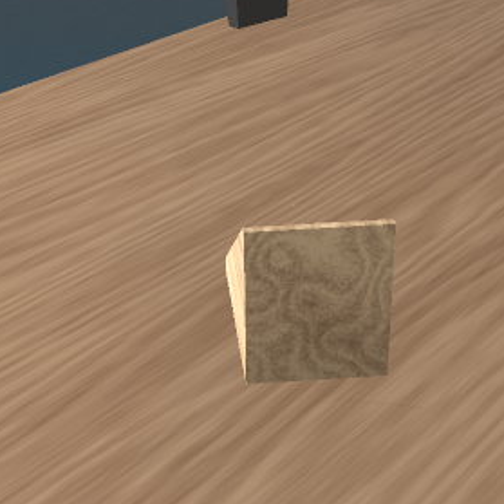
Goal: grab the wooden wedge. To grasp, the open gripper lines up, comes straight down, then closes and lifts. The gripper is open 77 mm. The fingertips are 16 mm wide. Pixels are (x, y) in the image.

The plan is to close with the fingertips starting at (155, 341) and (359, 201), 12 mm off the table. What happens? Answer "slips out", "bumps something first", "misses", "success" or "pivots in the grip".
slips out
